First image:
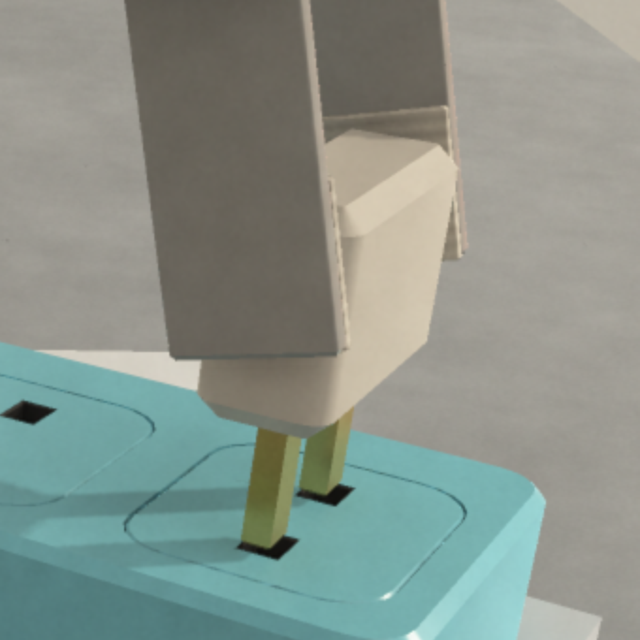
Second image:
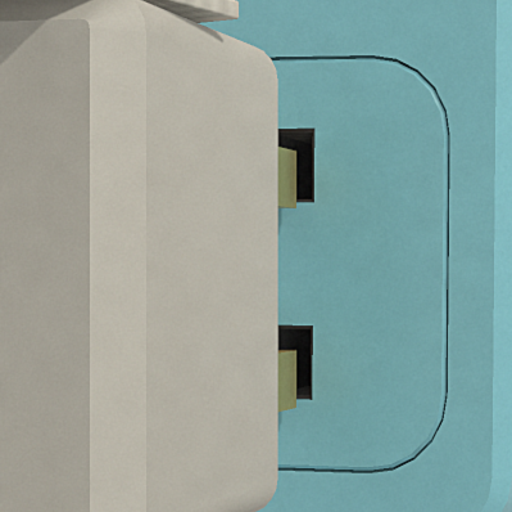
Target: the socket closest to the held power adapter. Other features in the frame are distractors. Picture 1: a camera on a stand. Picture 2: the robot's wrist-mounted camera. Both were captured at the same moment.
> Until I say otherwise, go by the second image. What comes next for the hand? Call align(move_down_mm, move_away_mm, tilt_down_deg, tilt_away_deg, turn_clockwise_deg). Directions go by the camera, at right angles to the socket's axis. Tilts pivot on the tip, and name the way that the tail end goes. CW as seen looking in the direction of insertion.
align(-1.8, -0.3, 0, 0, 1)
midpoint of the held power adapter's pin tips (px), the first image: (292, 512)
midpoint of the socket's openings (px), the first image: (297, 517)
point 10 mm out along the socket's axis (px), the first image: (308, 450)
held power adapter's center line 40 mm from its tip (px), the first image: (337, 230)
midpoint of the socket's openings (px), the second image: (288, 263)
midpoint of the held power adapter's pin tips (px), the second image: (281, 279)
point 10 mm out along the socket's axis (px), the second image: (249, 262)
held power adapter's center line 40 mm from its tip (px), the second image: (80, 279)
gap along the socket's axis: 0.13 cm
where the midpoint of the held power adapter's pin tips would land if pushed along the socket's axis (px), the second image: (285, 279)
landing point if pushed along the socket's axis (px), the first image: (290, 520)
